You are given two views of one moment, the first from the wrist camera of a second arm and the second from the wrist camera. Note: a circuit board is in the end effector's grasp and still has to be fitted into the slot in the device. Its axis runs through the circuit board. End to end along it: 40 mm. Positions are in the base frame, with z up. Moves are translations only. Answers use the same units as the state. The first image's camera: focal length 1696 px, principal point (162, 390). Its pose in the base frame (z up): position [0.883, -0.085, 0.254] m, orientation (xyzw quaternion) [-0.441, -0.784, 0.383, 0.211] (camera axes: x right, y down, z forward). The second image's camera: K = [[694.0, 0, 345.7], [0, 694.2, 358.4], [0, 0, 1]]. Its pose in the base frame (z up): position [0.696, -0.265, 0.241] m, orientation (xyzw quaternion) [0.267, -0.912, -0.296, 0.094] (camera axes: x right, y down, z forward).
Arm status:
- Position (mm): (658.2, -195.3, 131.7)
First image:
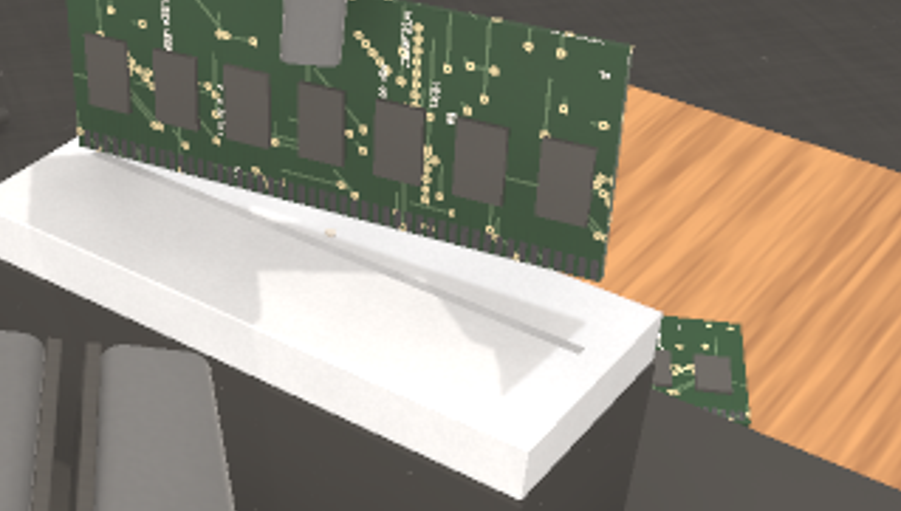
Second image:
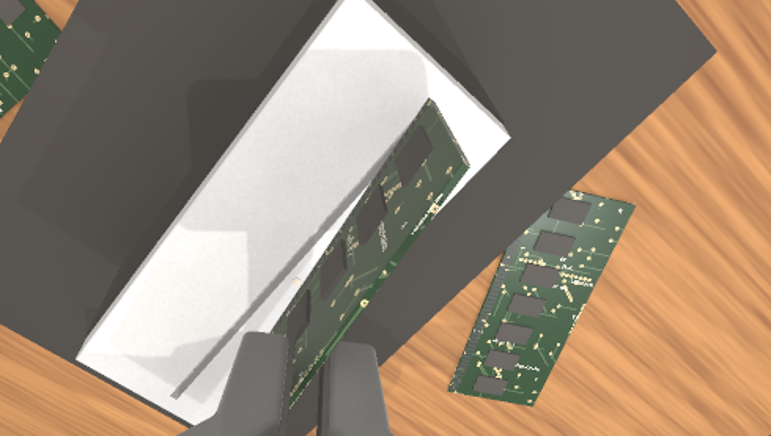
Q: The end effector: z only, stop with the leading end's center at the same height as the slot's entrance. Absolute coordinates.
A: (658.2, -195.3, 127.9)

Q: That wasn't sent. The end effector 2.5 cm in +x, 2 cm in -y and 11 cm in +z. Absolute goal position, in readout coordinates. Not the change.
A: (683.2, -215.3, 241.7)
